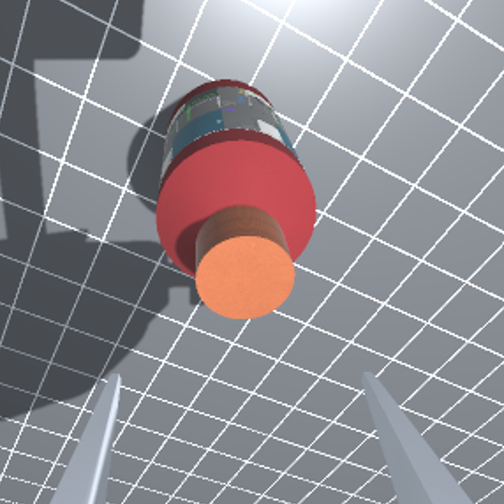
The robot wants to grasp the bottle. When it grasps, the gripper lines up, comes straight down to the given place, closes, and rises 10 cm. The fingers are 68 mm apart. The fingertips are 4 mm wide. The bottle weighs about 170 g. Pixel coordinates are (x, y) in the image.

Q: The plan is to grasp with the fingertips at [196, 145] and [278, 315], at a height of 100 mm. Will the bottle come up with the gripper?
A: Yes
